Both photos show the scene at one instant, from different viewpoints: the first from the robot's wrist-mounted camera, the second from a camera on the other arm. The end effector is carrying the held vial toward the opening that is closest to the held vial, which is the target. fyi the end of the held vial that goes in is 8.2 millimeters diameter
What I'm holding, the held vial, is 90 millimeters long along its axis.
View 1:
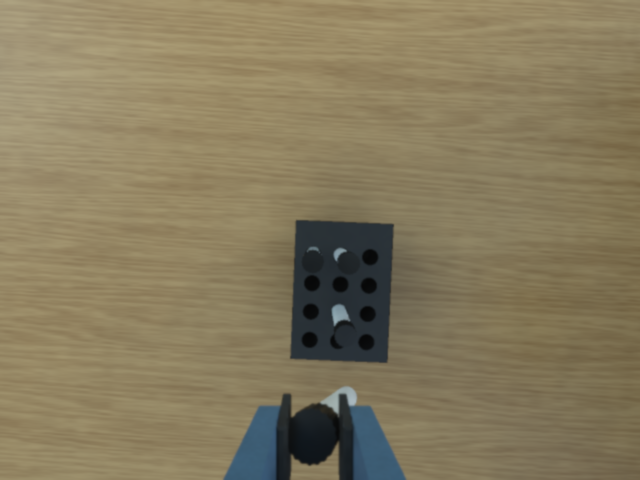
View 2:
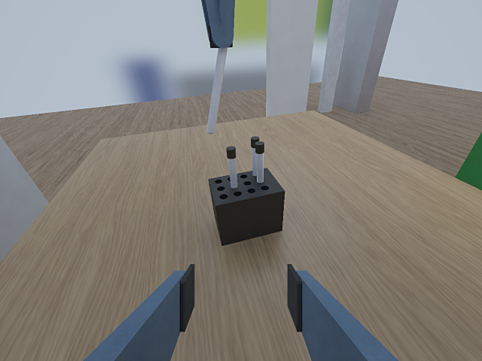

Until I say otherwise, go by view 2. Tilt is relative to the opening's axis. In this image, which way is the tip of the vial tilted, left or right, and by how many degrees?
Left, 17 degrees
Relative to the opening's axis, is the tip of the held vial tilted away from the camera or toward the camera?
Toward
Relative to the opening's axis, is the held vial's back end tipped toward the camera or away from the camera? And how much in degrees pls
Away, 12 degrees
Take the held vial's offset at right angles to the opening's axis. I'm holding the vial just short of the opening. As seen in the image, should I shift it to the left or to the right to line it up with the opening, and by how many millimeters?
To the right, 3.3 mm
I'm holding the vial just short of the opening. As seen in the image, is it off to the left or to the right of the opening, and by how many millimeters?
To the left, 3.3 mm
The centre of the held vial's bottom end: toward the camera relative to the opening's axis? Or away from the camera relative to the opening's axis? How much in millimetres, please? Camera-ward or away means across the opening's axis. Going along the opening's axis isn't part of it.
Toward, 0.2 mm
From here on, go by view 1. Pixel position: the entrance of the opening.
[338, 341]
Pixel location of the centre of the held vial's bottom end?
[347, 396]
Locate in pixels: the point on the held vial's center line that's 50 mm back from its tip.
[333, 411]
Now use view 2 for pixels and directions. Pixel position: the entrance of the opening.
[220, 188]
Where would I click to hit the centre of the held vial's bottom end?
[210, 134]
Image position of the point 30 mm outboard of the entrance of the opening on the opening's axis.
[217, 166]
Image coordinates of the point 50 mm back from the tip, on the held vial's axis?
[218, 81]
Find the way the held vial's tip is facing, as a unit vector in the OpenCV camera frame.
[-0.19, 0.93, 0.32]
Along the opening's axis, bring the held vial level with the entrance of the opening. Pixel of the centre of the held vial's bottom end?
[218, 189]
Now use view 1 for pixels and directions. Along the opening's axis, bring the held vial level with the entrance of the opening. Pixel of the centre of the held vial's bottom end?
[337, 346]
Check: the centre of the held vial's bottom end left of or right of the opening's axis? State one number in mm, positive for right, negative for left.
-0.8
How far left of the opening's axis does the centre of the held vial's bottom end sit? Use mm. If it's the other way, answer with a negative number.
0.8
